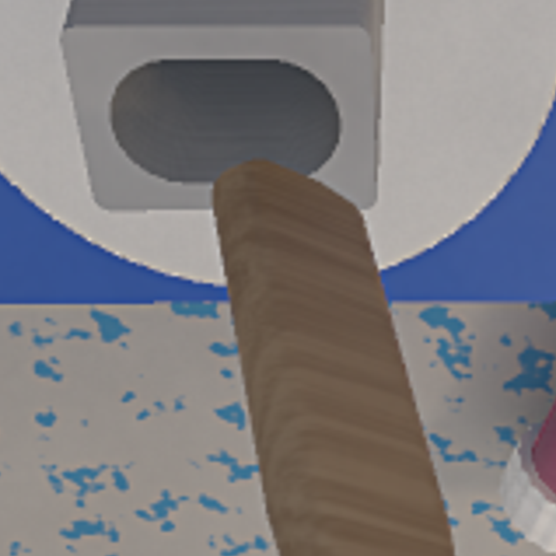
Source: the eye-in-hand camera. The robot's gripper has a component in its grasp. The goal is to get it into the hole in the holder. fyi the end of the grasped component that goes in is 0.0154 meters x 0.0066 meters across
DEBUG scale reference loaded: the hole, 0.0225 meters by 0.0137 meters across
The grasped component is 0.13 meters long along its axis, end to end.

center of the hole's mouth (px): (225, 123)
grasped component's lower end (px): (283, 186)
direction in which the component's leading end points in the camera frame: [-0.20, -0.75, 0.63]
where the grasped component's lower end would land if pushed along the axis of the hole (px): (288, 138)
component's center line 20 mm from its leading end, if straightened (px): (269, 322)
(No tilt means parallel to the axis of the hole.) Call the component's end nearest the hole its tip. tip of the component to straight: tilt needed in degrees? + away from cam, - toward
-3°
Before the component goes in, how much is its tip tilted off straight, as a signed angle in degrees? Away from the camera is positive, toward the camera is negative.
+3°
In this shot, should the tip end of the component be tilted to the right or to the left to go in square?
It should be tilted to the right.
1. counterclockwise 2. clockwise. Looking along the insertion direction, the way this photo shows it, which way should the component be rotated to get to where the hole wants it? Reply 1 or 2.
1
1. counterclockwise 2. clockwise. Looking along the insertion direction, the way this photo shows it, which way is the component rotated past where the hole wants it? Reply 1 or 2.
2
